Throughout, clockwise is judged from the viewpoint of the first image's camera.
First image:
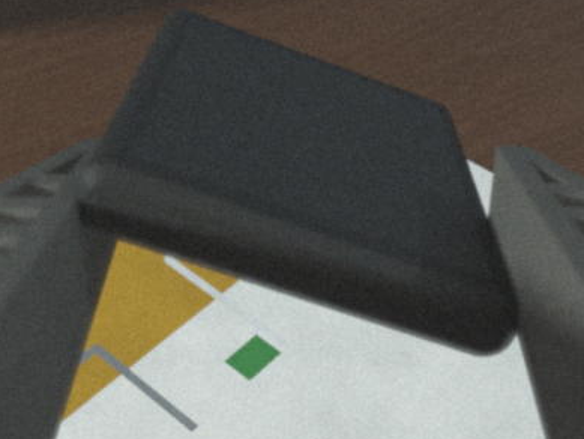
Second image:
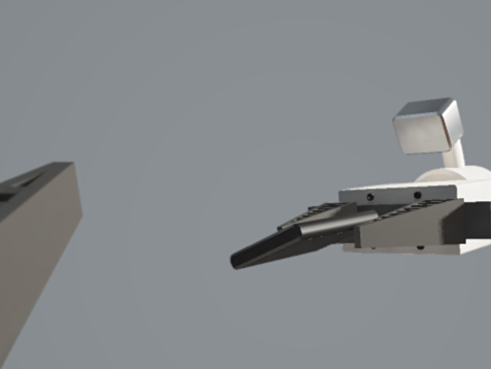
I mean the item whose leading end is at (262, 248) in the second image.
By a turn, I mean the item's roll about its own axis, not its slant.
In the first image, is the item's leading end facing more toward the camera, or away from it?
away

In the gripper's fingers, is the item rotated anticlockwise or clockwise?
clockwise

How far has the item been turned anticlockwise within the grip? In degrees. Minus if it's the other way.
-20
